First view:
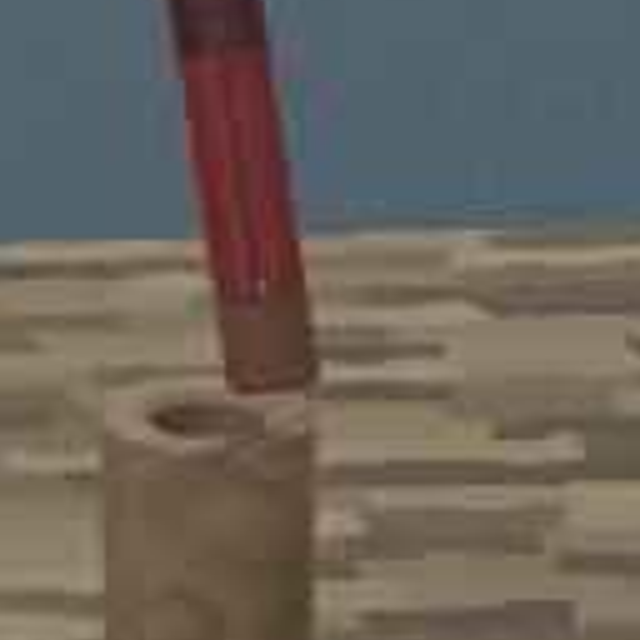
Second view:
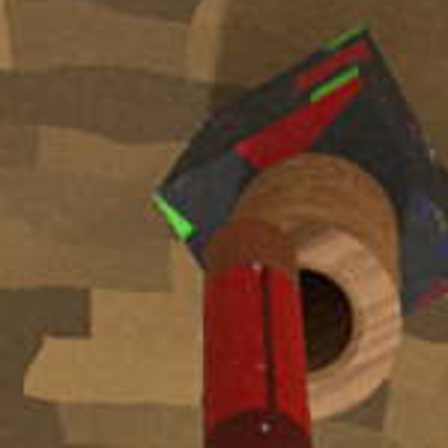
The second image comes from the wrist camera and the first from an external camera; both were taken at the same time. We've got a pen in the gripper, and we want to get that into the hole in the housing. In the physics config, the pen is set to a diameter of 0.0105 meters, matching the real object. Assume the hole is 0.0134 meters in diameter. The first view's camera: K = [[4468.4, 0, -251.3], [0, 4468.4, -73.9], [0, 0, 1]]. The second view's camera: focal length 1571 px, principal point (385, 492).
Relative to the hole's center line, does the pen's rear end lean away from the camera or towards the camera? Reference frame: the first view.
Away
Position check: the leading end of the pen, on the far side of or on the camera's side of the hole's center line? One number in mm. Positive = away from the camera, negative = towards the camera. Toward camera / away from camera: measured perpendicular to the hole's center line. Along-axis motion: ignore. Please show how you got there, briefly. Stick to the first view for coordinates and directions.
The first view: leading end at (275, 388), hole at (208, 413)
The second view: leading end at (250, 255), hole at (298, 323)
Let g be the gap along the axis, d the offset away from the first view's camera, and s the offset to the right in the first view
s ≈ 7.5 mm
In the first view it looks 2.9 mm out along the axis: 0.93 g + 0.36 d = 2.9
In the second view it looks -6.6 mm out along the axis: 0.28 g + 0.96 d - 0.07 s = -6.6
Solving: g = 6.3 mm, d = -8.2 mm
Answer: -8.2
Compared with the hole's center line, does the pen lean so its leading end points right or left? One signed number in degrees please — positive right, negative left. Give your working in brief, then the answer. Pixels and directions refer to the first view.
Leading end at (275, 388)
30 mm back along its center line: (234, 124)
If it were straight, that would be at (277, 133)
The difference has a component of 42.6 px left
At about 9.03 px/mm, that's 42.6 / 9.03 = 4.7 mm
Its rear end leans asin(4.7 / 30) = 9° that way, so its leading end points right
Answer: 9
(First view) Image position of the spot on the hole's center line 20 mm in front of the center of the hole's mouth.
(208, 248)
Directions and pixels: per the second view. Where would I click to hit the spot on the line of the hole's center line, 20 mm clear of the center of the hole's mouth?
(289, 374)
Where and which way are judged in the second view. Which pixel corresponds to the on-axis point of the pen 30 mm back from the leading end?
(256, 403)
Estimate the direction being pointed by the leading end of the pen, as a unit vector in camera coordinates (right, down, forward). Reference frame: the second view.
[-0.09, -0.61, 0.79]
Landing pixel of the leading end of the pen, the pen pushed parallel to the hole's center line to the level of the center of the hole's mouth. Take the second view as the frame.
(254, 242)
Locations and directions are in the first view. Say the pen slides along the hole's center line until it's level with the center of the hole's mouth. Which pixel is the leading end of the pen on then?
(275, 441)
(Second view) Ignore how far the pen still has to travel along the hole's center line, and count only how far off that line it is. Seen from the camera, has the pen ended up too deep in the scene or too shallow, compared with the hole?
Too shallow
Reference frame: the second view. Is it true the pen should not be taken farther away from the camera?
No
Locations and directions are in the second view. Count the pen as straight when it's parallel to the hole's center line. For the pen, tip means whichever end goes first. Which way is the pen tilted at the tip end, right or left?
Left
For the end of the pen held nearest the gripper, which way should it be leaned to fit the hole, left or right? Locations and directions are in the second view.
left
